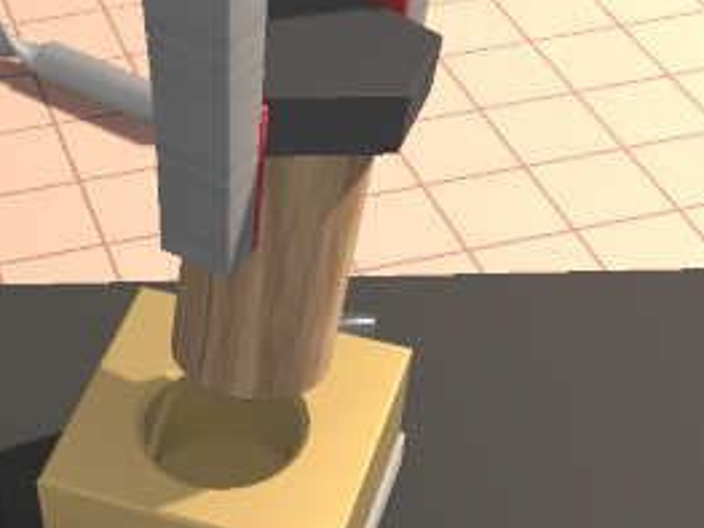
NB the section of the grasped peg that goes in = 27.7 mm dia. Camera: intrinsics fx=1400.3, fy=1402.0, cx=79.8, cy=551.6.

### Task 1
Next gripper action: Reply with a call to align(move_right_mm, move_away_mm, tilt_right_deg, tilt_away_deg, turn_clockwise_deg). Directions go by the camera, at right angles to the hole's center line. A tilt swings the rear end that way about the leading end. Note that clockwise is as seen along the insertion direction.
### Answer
align(-4.6, -4.1, -7, -11, 0)
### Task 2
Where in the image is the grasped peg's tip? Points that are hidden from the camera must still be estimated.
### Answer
(248,360)
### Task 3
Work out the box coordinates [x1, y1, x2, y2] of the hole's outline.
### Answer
[142, 362, 301, 483]
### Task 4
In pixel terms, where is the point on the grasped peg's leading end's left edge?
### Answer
(181,354)
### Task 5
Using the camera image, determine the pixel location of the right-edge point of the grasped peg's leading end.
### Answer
(316,366)
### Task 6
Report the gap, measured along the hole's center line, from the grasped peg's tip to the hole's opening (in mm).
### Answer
11.4
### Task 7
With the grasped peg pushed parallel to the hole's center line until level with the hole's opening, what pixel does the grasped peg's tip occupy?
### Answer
(247,404)
